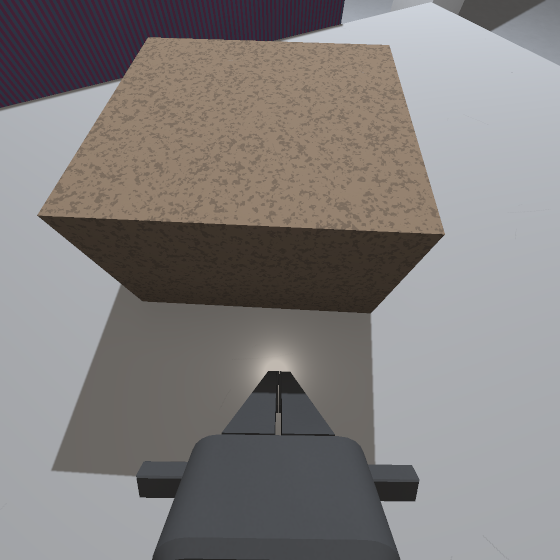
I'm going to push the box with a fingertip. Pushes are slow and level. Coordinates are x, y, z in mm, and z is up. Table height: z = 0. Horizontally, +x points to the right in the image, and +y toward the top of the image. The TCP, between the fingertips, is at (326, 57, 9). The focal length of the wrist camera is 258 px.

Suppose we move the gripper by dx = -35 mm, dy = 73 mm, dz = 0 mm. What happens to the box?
It slides, and turns clockwise by about 10° (seen from above).

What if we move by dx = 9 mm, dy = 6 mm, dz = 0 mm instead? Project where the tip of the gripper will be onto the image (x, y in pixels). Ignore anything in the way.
(294, 364)

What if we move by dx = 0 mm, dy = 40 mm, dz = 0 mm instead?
(279, 309)

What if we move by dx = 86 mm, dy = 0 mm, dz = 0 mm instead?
(429, 374)

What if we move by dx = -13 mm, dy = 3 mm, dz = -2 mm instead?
(256, 369)
